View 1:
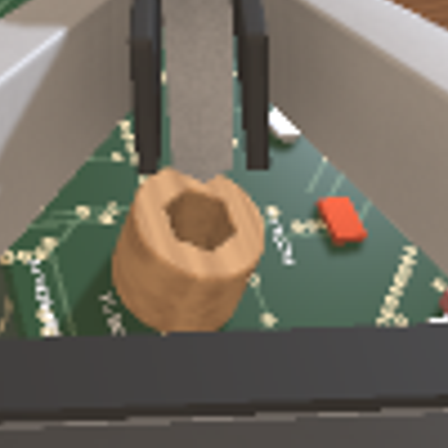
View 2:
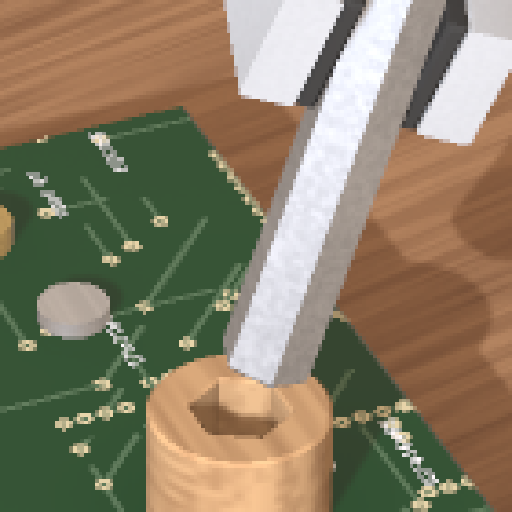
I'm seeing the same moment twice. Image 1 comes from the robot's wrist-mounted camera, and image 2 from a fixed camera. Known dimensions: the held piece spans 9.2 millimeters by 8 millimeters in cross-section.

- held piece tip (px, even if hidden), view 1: (202, 156)
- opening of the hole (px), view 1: (200, 218)
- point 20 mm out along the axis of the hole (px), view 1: (245, 113)
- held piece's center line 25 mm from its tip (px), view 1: (197, 26)
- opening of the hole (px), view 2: (239, 407)
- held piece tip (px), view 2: (262, 366)
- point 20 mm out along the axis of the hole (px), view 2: (242, 239)
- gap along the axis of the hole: 7.6 mm
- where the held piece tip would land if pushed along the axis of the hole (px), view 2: (261, 429)
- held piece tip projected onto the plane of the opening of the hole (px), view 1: (187, 194)
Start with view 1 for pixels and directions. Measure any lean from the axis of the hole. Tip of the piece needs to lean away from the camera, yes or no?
No
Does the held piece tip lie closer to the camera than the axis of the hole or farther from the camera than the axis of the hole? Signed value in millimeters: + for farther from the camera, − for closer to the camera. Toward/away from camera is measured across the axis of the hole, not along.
2.9
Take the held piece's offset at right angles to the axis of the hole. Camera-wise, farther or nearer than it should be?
Farther
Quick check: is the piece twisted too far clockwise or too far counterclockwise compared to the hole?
clockwise
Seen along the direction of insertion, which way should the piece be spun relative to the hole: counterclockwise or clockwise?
It should be spun counterclockwise.
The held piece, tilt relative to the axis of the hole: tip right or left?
right
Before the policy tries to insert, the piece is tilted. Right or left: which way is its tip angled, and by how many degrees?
Right, 15 degrees
